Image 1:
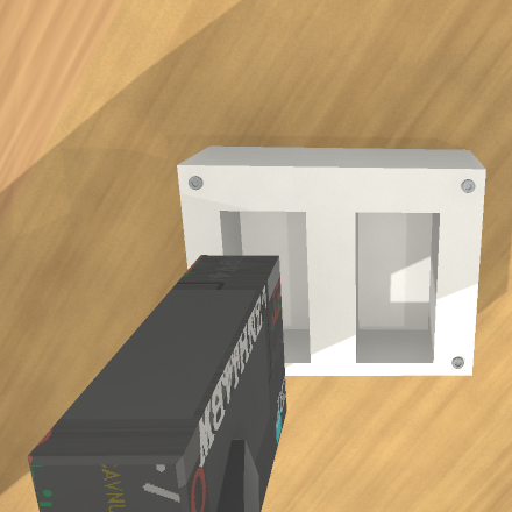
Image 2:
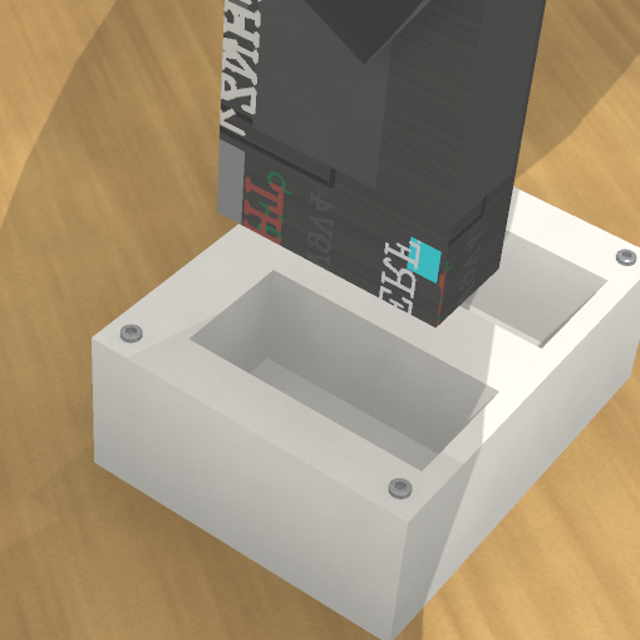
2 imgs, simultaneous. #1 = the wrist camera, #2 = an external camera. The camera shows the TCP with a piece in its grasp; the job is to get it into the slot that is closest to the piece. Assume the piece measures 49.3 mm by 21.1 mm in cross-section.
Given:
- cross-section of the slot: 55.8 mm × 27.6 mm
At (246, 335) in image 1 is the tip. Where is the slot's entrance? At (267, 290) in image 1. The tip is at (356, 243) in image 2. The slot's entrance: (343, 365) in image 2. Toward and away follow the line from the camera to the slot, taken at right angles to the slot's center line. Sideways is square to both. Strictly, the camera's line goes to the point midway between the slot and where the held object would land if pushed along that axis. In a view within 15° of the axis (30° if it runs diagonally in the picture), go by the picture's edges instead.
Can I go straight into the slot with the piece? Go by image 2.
Yes. It's lined up and straight, so push it straight in.
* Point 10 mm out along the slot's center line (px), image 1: (261, 303)
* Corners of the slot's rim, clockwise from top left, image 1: (219, 210), (305, 211), (310, 363), (231, 363)
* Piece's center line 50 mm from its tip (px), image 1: (191, 454)
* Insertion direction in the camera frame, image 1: [-0.03, -0.31, 0.95]
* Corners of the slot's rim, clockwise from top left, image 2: (188, 338), (273, 269), (499, 391), (421, 471)
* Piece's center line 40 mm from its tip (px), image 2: (375, 63)
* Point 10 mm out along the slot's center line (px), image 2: (347, 327)
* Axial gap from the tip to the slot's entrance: 31 mm
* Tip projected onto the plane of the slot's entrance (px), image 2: (343, 365)
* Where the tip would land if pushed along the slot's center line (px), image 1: (267, 290)
